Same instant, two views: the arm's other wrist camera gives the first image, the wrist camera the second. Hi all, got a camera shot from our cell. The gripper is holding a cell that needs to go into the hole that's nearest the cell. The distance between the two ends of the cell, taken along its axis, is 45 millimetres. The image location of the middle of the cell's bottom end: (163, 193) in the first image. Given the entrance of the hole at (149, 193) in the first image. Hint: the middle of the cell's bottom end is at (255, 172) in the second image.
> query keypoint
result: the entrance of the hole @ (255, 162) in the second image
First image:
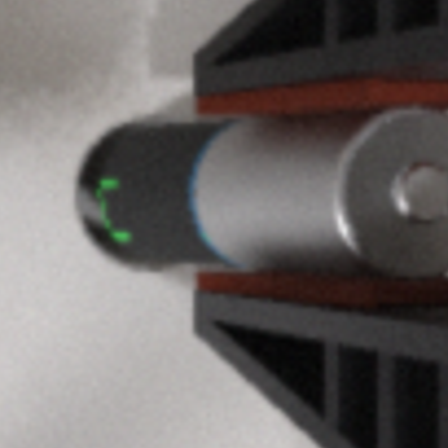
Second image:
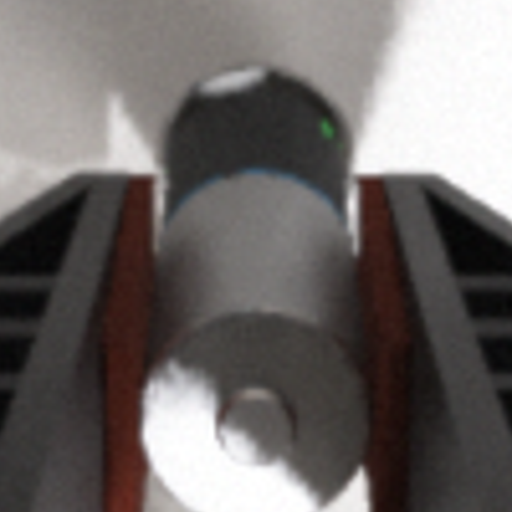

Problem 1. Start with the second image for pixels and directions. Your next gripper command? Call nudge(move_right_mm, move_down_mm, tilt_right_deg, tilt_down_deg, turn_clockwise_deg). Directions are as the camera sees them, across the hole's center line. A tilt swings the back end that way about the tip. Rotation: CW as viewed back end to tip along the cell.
nudge(0.0, 0.1, 0, 0, 0)
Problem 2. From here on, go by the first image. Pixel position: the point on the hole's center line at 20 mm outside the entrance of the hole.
(246, 193)
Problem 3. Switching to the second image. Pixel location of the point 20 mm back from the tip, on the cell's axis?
(255, 267)
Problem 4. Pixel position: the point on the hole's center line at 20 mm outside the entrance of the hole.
(255, 254)
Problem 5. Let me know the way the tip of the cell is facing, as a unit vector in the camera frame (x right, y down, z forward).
[0.00, -0.21, 0.98]
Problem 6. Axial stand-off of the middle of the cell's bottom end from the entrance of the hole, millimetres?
2.8 mm
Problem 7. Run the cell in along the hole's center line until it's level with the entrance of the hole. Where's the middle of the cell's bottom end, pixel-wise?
(255, 161)
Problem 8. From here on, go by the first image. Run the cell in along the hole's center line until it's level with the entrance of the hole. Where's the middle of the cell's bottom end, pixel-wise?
(151, 193)
